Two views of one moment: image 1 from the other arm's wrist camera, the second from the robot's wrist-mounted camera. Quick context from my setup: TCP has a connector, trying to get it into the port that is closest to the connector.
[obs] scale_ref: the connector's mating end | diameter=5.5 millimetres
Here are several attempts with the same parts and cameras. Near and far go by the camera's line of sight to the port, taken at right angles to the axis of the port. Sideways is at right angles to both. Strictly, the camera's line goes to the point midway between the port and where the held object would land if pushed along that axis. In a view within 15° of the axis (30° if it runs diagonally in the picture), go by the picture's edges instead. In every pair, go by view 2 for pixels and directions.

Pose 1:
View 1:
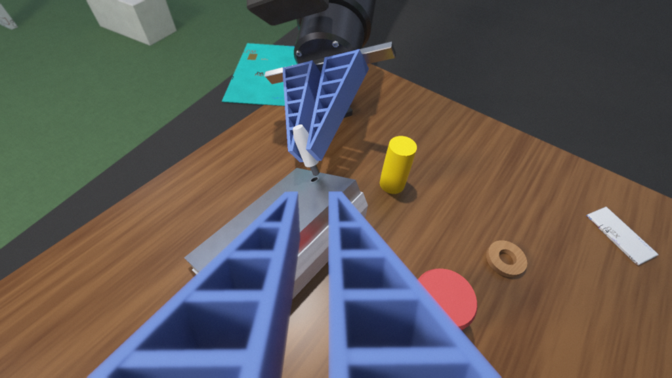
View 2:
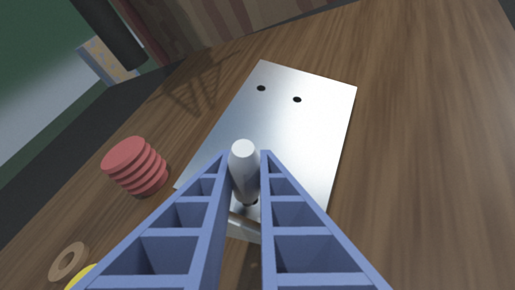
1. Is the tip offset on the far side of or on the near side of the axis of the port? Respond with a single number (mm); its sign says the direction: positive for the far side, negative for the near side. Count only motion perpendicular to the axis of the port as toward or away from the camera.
-2.8

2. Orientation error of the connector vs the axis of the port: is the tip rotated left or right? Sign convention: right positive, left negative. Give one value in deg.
3

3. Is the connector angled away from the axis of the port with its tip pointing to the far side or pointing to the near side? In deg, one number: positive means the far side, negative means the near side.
0
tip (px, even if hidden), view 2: [247, 202]
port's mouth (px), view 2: [252, 199]
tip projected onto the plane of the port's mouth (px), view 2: [247, 204]

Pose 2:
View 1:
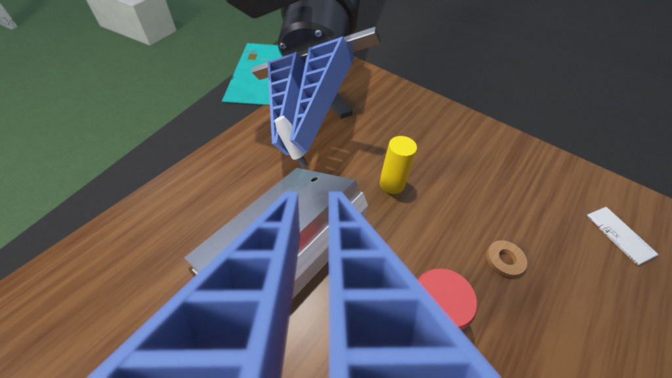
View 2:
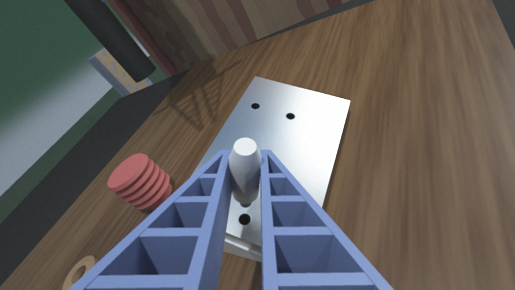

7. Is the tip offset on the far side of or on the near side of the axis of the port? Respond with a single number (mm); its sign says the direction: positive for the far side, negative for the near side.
2.2

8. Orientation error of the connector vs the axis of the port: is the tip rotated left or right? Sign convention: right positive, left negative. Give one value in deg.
-2

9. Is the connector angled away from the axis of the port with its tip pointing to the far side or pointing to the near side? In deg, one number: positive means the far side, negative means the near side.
-1
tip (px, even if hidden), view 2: [245, 202]
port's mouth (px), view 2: [244, 219]
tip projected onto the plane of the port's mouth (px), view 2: [246, 214]

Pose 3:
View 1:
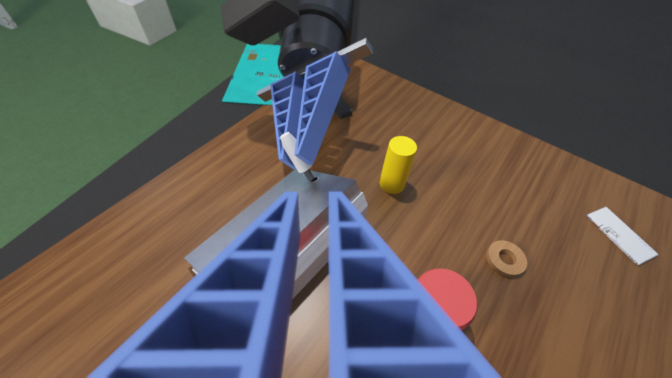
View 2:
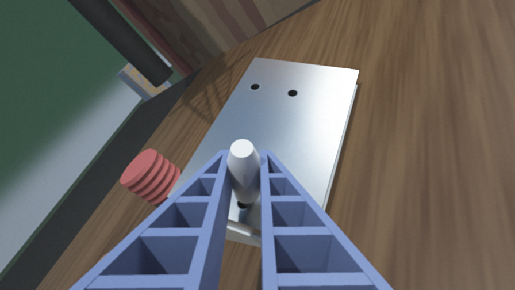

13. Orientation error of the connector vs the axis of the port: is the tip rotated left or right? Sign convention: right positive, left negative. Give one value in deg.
-6
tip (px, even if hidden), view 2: [248, 201]
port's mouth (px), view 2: [243, 202]
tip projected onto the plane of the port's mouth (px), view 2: [248, 202]

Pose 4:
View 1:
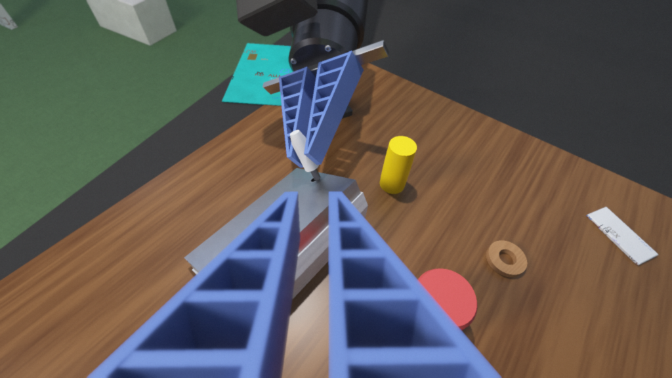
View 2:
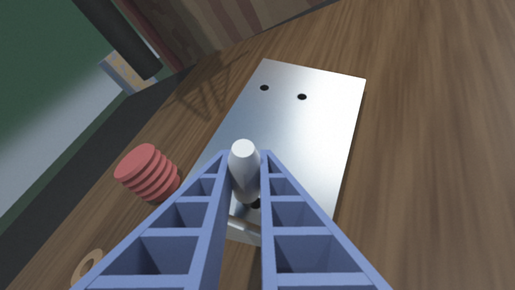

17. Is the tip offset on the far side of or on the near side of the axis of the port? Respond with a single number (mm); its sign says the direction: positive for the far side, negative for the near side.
0.9

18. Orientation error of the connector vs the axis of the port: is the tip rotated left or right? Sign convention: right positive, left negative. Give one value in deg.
-2
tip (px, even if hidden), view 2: [247, 202]
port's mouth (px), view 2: [255, 203]
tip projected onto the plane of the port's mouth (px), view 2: [247, 202]

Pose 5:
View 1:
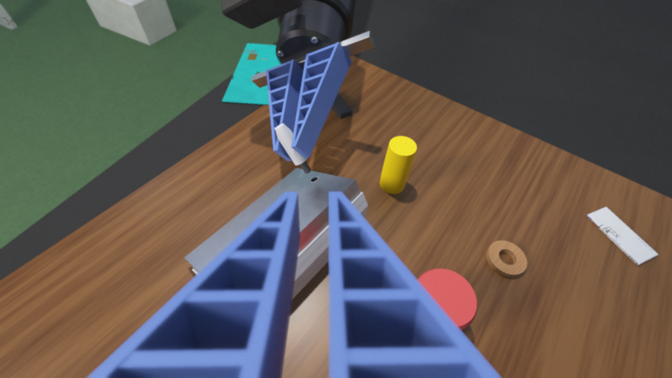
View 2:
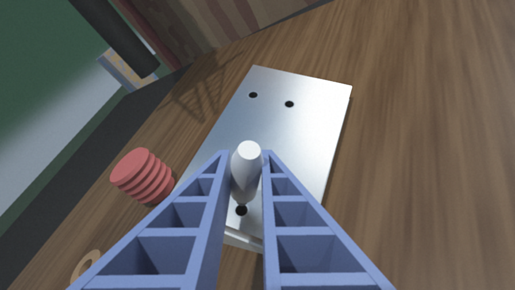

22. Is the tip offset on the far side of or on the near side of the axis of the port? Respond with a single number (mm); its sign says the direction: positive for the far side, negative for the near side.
0.9

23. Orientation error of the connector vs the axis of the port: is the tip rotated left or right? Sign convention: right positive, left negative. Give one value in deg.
-9
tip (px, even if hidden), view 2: [241, 200]
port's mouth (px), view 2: [241, 210]
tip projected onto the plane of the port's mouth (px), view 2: [243, 207]

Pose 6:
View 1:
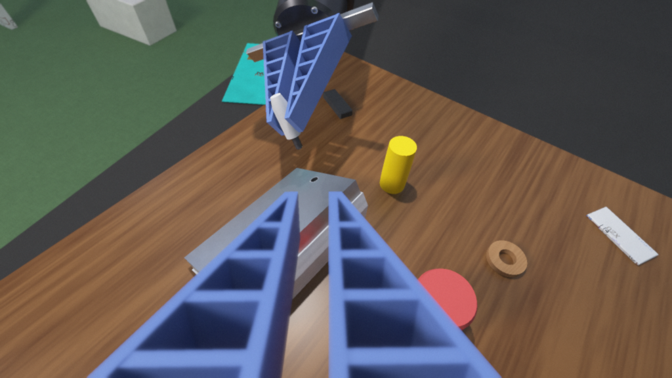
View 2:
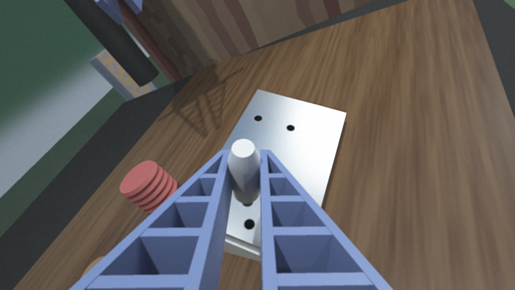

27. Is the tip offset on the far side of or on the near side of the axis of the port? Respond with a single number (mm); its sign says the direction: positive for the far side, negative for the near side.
0.0

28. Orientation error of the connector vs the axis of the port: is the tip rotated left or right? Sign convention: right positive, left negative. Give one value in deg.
0

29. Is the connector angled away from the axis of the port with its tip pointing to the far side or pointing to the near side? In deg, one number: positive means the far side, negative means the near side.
0
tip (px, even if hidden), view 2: [247, 202]
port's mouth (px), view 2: [249, 224]
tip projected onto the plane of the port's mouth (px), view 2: [249, 224]
